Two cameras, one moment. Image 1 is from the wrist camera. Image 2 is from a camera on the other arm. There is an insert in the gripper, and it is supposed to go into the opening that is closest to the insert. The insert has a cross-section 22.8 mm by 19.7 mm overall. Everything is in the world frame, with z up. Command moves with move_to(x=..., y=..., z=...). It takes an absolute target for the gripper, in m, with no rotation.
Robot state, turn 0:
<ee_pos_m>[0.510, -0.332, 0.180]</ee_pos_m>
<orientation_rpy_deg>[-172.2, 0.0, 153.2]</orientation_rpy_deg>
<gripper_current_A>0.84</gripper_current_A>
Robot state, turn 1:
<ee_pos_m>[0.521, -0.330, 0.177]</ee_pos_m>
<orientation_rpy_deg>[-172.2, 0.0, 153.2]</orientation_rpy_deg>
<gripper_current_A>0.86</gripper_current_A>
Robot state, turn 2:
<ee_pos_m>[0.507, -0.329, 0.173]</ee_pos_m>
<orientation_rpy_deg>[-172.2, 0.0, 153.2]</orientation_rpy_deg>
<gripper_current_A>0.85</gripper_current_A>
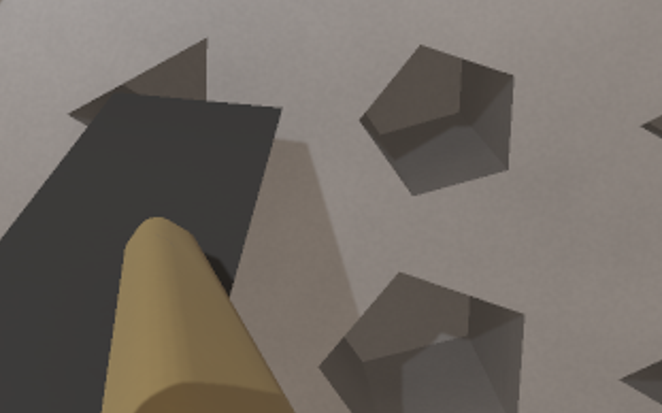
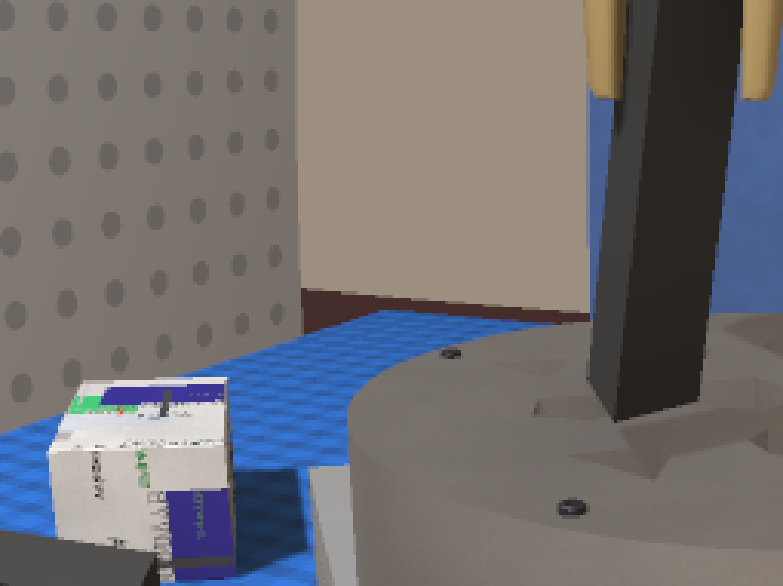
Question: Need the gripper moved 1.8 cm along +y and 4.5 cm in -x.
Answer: move_to(x=0.462, y=-0.311, z=0.173)
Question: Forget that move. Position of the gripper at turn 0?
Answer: [0.510, -0.332, 0.180]
